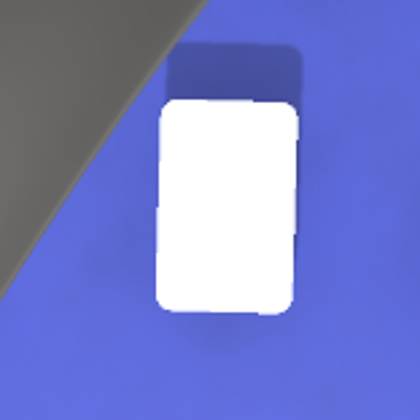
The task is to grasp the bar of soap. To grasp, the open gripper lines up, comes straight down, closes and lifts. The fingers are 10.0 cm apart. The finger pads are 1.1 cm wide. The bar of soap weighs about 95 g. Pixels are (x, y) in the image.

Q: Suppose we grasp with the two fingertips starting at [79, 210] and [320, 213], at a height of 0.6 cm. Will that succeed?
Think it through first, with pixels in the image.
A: Way in: clear.
The fingers overlap it by 1.9 cm from their tips.
Width at the pads: 5.5 cm
Once gripped, the pads press on it head-on.
Weight: about 95 g
Center of mass: [227, 207], 0.2 cm horizontally from the middle of where it's gripped
The pads can hold that.
Answer: Yes
